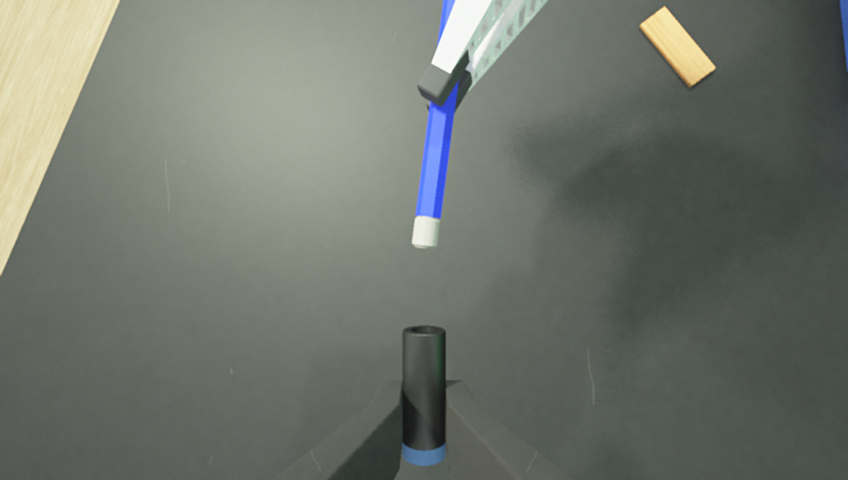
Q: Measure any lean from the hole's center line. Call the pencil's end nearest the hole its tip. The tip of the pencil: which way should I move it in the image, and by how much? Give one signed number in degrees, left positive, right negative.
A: -7°

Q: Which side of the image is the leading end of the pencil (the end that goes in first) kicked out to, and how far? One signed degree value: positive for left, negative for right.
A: 7°

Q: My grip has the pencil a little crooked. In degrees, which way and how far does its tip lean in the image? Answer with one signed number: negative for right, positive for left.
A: 7°
